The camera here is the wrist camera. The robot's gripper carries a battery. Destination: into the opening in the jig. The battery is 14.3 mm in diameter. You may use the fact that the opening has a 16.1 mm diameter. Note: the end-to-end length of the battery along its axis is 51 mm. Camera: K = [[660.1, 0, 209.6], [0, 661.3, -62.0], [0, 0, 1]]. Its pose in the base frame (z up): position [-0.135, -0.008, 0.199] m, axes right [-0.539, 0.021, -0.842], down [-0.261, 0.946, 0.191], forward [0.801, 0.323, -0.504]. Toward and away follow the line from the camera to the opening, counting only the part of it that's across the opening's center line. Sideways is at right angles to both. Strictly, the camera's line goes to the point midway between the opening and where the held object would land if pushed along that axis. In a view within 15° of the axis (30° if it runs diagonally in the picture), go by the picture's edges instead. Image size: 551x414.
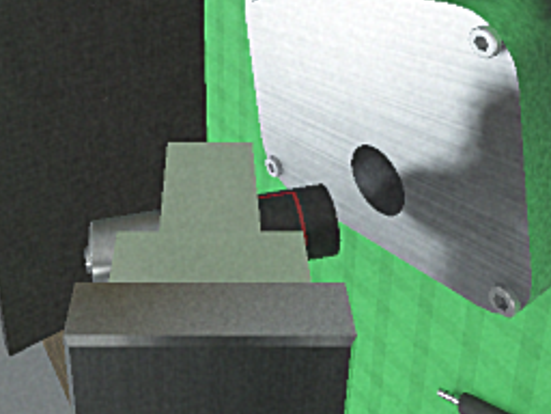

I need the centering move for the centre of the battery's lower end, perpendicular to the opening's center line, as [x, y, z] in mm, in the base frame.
[0.9, -2.6, 0.0]
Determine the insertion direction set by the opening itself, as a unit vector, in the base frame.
[0.00, 0.00, -1.00]
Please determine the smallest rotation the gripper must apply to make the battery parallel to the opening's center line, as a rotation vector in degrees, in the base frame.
[2, -24, 0]
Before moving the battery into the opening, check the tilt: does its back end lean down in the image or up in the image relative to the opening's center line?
up
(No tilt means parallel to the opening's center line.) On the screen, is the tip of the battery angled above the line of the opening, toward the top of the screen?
No
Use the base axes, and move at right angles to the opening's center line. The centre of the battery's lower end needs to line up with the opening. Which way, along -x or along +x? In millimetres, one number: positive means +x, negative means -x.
+0.9
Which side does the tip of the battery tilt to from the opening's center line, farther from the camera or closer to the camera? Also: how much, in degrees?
closer, 17°
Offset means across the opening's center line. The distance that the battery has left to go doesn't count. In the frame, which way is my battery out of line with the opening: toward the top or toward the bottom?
bottom
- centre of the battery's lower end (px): [330, 218]
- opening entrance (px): [376, 180]
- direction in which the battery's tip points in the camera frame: [0.99, -0.11, 0.13]
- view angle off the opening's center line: 54°
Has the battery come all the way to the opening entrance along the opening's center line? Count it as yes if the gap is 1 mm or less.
no
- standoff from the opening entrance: 14.6 mm
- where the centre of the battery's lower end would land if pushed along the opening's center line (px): [379, 192]
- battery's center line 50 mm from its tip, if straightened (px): [115, 334]
